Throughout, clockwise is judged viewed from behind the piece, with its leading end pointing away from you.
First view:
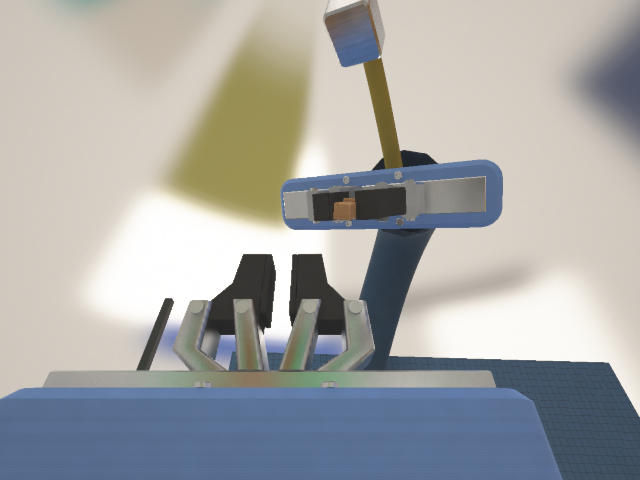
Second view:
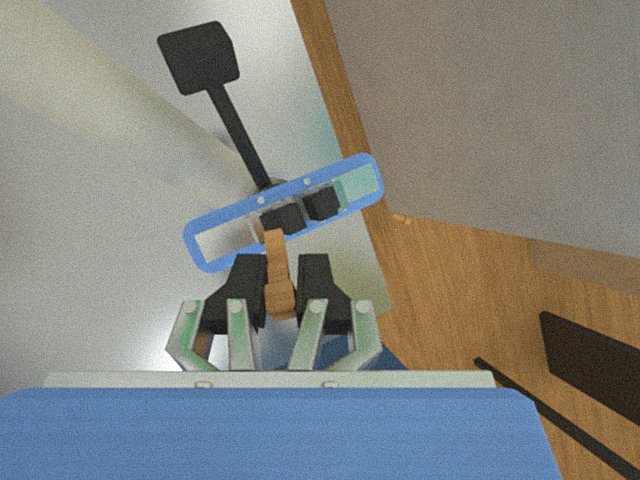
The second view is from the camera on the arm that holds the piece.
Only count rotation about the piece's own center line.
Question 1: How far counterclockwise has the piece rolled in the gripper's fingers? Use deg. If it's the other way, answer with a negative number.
7
